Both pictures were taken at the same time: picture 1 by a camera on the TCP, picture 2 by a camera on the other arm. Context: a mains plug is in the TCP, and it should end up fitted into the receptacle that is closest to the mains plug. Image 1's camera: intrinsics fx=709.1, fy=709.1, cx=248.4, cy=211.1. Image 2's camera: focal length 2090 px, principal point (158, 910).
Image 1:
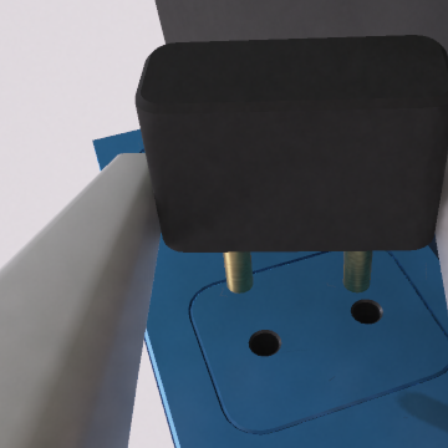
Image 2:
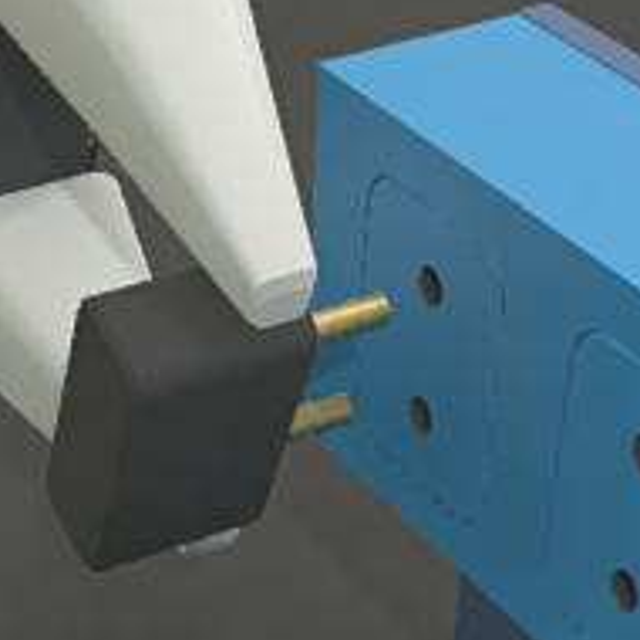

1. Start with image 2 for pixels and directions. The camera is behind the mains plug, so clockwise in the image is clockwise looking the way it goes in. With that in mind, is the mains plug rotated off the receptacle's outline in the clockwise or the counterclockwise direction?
It's rotated off in the clockwise direction.

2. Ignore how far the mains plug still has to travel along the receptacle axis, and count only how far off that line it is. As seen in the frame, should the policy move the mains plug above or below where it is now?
Below

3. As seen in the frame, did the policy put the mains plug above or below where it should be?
Above

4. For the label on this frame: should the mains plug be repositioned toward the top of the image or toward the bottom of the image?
Bottom

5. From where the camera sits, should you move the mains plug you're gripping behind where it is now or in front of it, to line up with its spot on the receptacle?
Behind

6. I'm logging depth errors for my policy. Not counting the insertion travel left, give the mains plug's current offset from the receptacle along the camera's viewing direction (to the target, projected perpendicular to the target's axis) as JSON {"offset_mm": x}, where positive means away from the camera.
{"offset_mm": -2.9}

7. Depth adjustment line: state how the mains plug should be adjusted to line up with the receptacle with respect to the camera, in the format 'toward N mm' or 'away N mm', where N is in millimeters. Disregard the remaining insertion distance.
away 2.9 mm
